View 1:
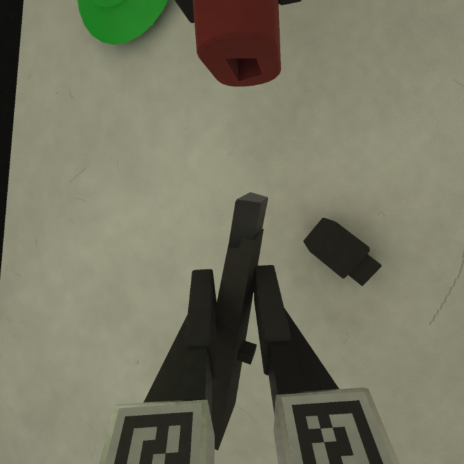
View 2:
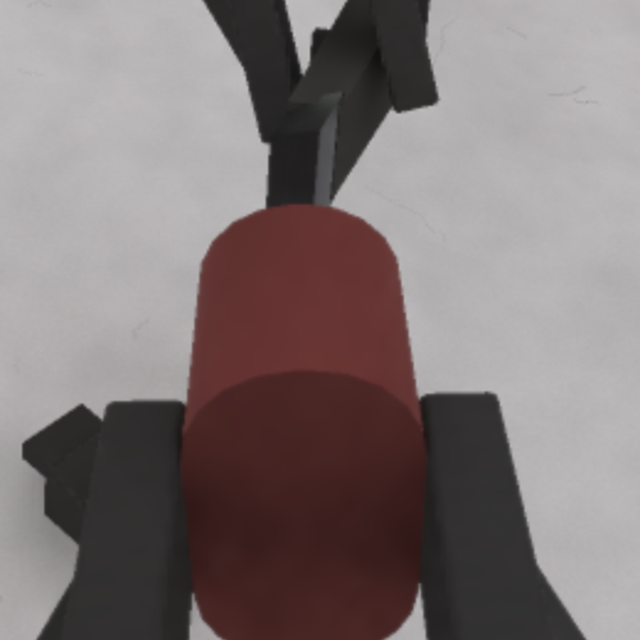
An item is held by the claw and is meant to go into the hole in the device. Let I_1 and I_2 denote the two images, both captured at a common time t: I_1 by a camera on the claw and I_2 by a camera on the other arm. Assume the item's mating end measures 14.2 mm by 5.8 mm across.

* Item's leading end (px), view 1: (254, 197)
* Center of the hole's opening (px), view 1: (245, 69)
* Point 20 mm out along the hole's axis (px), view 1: (250, 152)
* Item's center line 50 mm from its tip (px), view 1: (225, 354)
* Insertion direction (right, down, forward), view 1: [-0.06, -0.99, -0.15]
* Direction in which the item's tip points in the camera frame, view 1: [0.15, -0.94, -0.31]
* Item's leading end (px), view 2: (291, 183)
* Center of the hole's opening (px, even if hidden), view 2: (297, 362)
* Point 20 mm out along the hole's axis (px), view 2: (295, 239)
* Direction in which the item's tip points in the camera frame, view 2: [-0.22, 0.45, -0.87]
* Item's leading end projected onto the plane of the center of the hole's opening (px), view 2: (293, 362)
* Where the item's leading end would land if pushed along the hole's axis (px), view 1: (247, 68)
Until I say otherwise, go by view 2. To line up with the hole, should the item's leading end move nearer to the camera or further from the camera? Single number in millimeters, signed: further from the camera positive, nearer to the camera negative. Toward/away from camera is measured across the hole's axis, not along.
0.0
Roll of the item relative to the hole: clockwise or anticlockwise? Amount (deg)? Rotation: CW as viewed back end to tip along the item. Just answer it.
Anticlockwise, 4°
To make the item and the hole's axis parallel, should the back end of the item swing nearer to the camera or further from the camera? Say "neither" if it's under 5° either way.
Nearer
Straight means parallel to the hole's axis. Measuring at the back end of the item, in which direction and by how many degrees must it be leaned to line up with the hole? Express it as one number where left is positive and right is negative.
+14°
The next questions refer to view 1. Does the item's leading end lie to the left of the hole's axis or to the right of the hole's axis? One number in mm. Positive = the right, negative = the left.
0.3
